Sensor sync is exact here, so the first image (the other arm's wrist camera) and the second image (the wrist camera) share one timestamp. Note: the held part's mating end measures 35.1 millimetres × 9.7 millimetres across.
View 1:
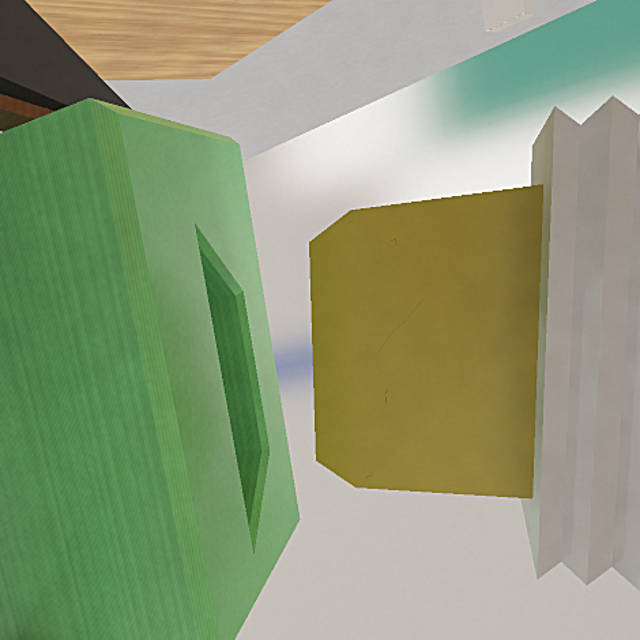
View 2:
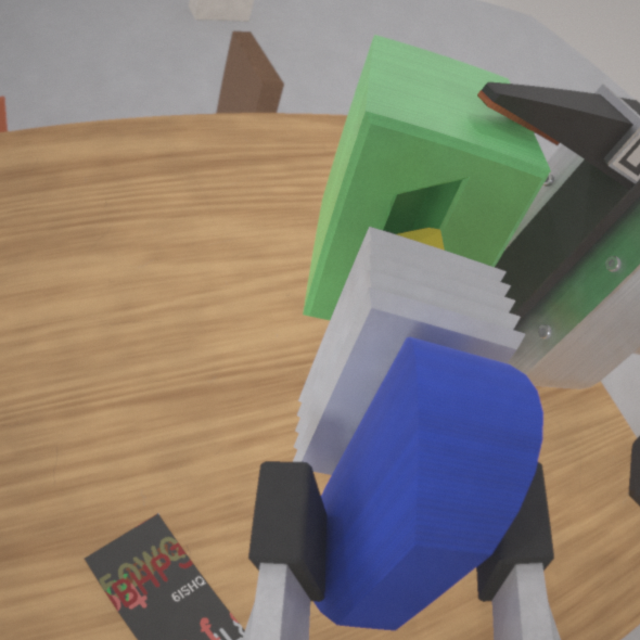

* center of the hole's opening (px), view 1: (242, 384)
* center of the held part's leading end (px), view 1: (318, 351)
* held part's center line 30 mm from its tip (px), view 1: (591, 341)
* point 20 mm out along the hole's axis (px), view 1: (397, 366)
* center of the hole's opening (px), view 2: (407, 241)
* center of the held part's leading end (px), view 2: (388, 271)
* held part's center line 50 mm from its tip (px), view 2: (396, 443)
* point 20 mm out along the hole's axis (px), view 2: (408, 296)
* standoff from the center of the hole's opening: 10.0 mm
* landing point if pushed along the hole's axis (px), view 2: (389, 245)
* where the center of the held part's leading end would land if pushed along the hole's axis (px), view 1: (247, 360)
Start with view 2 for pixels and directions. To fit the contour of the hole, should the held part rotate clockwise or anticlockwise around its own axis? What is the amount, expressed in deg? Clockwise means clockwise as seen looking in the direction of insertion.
anticlockwise, 4°
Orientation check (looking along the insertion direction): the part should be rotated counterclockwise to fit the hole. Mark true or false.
True
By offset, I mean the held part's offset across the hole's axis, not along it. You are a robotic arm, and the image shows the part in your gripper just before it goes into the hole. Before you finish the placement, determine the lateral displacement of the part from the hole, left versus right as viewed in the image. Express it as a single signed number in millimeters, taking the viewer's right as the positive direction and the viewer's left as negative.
-4.5 mm
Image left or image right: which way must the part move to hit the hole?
Image right
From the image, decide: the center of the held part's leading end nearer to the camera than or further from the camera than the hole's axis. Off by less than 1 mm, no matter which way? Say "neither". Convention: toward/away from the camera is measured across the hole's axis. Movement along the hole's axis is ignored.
further
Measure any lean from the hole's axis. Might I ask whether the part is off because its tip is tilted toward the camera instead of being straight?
No
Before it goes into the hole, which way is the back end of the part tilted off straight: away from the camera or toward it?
The back end is tilted 5° toward the camera.
